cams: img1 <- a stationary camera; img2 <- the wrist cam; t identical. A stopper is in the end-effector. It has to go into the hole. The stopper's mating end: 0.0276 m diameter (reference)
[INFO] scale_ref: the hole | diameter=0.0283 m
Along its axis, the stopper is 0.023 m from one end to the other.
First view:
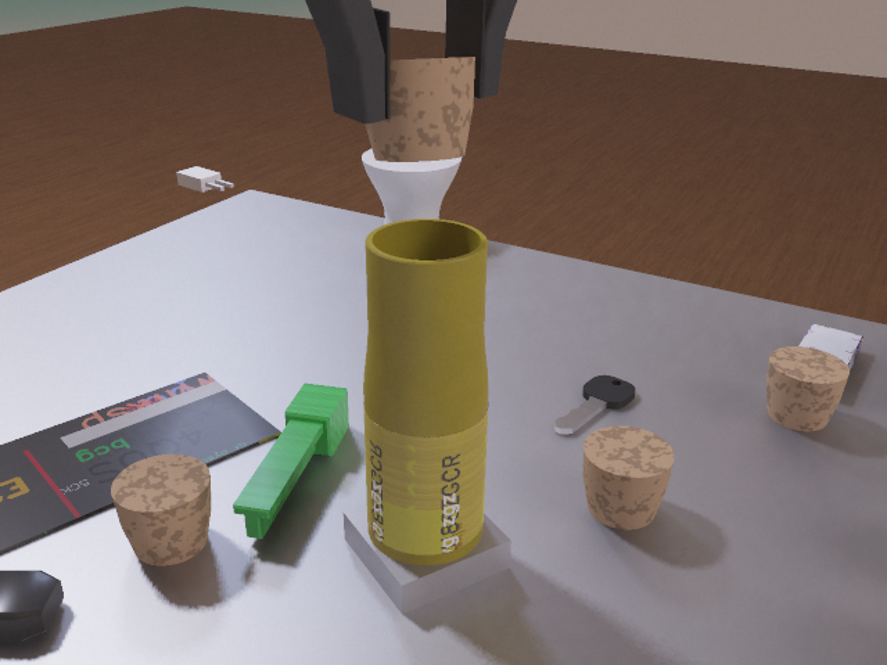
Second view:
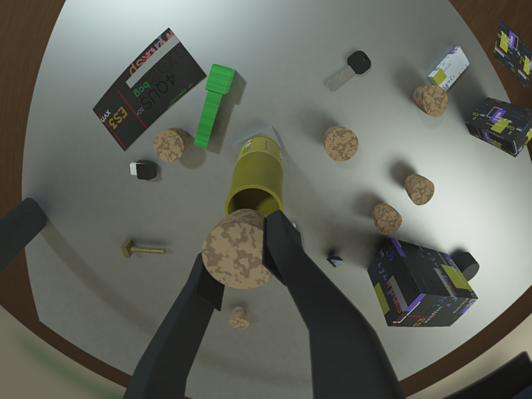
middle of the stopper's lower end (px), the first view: (419, 157)
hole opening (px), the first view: (426, 239)
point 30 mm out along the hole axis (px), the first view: (427, 124)
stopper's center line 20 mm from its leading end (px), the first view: (415, 74)
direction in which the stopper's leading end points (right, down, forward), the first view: [0.04, 0.96, 0.29]
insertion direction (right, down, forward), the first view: [-0.01, 0.89, 0.46]
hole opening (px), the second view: (253, 211)
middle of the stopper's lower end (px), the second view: (247, 231)
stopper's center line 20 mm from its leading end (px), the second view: (240, 253)
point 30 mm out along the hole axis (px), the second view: (249, 247)
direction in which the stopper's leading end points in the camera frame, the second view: [0.05, -0.31, 0.95]
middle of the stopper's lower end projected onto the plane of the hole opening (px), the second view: (250, 208)
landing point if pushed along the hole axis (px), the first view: (419, 236)
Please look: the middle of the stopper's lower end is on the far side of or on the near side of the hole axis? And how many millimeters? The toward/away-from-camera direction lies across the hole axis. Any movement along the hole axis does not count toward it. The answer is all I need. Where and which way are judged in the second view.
near side, 2 mm
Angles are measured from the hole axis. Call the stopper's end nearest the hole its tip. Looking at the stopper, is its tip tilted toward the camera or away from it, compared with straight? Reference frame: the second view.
away
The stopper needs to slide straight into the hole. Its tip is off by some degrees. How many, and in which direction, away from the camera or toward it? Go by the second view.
11 degrees, away from the camera.
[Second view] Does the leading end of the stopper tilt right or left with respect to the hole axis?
right
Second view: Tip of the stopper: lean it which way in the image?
Left
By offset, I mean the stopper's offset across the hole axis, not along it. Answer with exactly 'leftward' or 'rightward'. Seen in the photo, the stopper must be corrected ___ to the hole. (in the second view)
rightward
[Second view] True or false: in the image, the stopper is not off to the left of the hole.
False
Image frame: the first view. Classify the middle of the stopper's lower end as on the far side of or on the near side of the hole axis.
far side
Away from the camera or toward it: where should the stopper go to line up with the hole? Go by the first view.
Toward it
